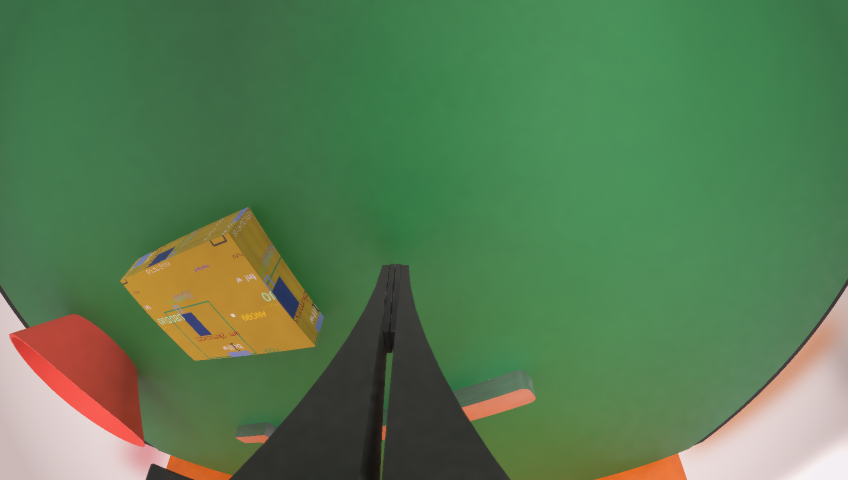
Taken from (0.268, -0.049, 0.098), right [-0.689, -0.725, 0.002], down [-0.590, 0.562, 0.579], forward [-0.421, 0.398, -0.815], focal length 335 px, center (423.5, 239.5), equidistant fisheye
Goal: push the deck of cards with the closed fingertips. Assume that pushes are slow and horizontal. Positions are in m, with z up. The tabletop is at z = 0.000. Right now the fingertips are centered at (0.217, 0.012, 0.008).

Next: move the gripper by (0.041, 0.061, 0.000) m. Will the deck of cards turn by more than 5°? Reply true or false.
false

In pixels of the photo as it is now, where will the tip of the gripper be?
(231, 292)

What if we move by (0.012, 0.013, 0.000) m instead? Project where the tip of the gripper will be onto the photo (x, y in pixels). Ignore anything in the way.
(348, 276)

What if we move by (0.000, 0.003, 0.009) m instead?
(390, 296)
